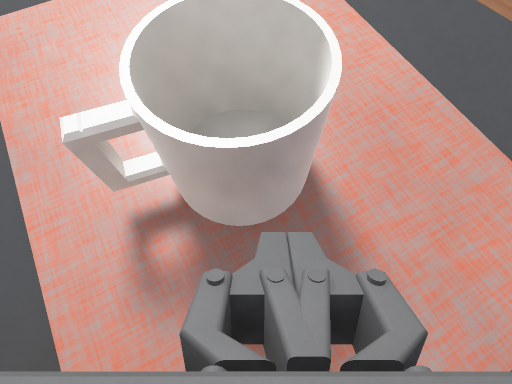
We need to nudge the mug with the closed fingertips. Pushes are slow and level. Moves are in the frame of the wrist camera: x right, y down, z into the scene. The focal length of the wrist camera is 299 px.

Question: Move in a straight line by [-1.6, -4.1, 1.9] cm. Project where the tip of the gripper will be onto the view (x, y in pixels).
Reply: [241, 141]

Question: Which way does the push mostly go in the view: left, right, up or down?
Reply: up

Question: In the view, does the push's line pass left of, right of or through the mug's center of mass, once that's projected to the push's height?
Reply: Through it

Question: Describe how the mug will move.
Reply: It slides along with almost no turn.
